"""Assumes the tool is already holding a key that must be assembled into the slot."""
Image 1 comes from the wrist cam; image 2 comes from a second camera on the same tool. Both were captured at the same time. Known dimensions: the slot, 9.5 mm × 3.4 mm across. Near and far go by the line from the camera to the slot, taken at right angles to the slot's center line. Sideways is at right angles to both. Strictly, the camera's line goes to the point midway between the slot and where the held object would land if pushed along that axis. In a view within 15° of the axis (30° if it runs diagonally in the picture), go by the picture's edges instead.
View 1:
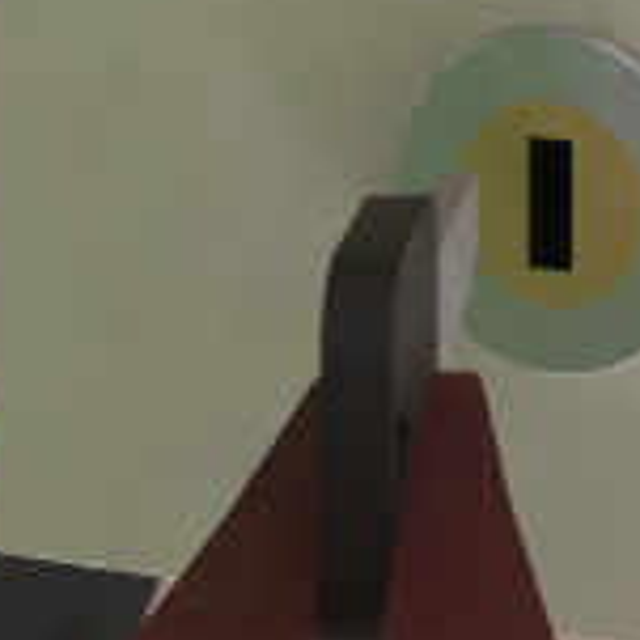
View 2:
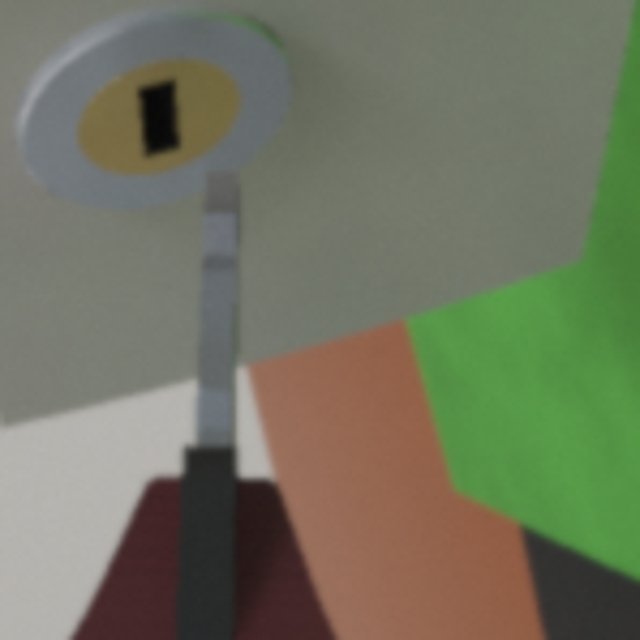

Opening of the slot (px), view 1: x=550, y=203
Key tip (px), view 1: x=460, y=225
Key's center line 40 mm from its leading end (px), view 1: x=378, y=419
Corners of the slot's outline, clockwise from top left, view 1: x=528, y=135, x=571, y=139, x=571, y=272, x=528, y=267
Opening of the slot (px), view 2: x=159, y=118
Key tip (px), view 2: x=223, y=178
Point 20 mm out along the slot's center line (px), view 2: x=230, y=293
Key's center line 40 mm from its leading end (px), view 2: x=211, y=620
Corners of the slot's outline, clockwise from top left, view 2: x=137, y=87, x=175, y=78, x=180, y=148, x=144, y=157
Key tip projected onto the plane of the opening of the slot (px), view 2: x=196, y=115
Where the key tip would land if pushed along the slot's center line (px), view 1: x=507, y=188
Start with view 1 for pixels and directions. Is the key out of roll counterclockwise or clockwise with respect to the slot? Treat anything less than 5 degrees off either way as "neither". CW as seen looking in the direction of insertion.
neither
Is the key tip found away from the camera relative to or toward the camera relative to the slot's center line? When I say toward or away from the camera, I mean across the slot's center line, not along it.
Away
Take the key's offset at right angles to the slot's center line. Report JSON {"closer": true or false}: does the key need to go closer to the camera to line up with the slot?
{"closer": true}
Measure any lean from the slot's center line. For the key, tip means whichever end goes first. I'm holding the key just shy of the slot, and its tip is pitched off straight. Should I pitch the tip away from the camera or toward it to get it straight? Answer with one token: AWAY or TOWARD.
TOWARD
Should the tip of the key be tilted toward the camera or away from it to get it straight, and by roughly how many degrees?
Toward the camera, 18.4°
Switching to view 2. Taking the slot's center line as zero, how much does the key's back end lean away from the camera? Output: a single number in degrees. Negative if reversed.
1.0
